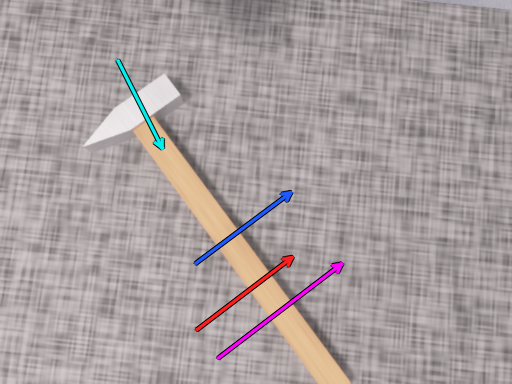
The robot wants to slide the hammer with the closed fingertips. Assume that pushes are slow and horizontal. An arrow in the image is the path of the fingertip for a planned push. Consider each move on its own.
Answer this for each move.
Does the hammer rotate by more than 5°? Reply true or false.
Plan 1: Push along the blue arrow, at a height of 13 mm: true
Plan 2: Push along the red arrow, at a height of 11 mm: true
